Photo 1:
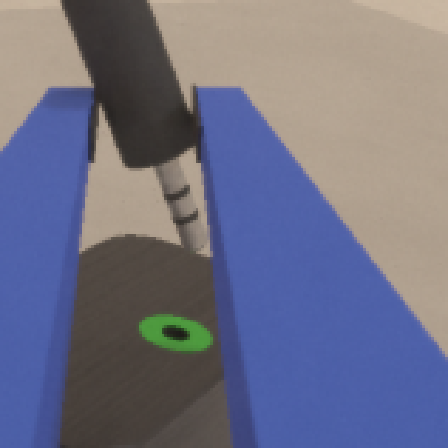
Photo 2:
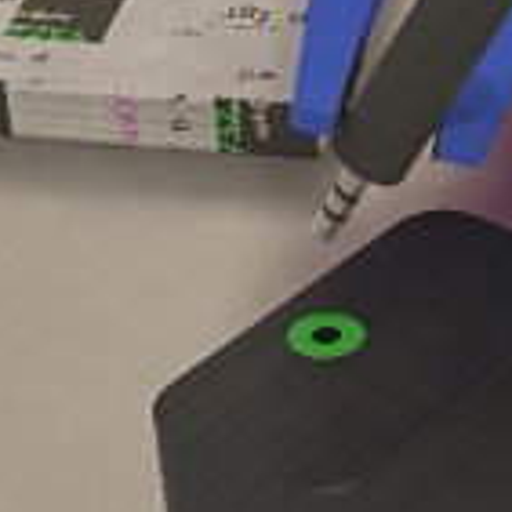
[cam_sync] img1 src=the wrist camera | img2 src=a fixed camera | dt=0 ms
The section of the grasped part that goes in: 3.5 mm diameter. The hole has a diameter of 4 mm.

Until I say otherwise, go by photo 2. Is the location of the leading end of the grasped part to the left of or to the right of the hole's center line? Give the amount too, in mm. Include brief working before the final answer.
Tip at (320, 235), hole at (326, 335)
Gap along the axis ≈ 13.7 mm
Pushed straight in, it lands at (327, 323)
Its miss has a component of 2.5 px to the right
Scale that way ≈ 7.76 px/mm
Offset = 2.5 / 7.76 = 0.3 mm
=> Right, 0.3 mm
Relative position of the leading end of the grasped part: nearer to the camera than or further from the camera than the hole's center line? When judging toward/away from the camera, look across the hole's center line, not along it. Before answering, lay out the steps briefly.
Photo 2: tip at (320, 235), hole at (326, 335)
Photo 1: tip at (197, 247), hole at (175, 333)
Let g be the gap along the axis, d the offset away from photo 2's camera, and s the offset to the right in photo 2
s ≈ 0.3 mm
In photo 2 it looks 12.7 mm out along the axis: 0.82 g + 0.58 d = 12.7
In photo 1 it looks 11.2 mm out along the axis: 0.9 g - 0.42 d - 0.15 s = 11.2
Solving: g = 13.7 mm, d = 2.5 mm
=> Further
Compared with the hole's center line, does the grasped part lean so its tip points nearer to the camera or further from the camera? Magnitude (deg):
Further, 7°
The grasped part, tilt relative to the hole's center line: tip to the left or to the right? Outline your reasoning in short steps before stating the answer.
Tip at (320, 235)
30 mm back along its center line: (427, 64)
If it were straight, that would be at (302, 28)
The difference has a component of 121.3 px to the right
At about 8.29 px/mm, that's 121.3 / 8.29 = 14.6 mm
Its rear end leans asin(14.6 / 30) = 29° that way, so its tip points to the left
=> Left
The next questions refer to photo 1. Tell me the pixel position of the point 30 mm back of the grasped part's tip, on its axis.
(117, 34)
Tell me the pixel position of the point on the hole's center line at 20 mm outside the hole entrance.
(203, 194)
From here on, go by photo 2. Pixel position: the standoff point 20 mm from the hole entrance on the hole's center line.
(315, 206)
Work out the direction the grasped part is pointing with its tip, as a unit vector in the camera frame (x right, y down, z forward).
[-0.53, 0.64, 0.56]
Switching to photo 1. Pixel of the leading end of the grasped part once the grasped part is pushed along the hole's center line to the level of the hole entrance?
(178, 343)
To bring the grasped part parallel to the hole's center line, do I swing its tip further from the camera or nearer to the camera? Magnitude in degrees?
Nearer, 5°
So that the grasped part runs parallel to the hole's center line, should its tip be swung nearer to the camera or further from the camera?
Nearer
